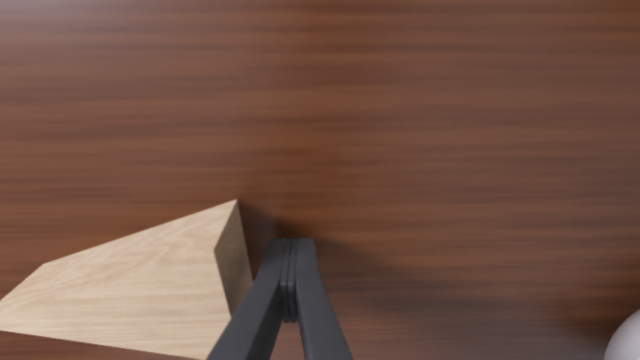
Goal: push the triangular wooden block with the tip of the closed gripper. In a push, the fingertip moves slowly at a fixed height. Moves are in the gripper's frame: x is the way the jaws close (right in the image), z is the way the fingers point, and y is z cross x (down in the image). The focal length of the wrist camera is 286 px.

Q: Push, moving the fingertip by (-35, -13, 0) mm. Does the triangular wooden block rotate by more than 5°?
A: Yes

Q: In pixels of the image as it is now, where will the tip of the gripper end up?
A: (208, 234)

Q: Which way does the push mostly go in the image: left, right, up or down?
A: left

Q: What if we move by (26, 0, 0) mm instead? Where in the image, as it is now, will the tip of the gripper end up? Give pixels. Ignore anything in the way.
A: (351, 256)

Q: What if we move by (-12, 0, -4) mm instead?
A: (265, 264)
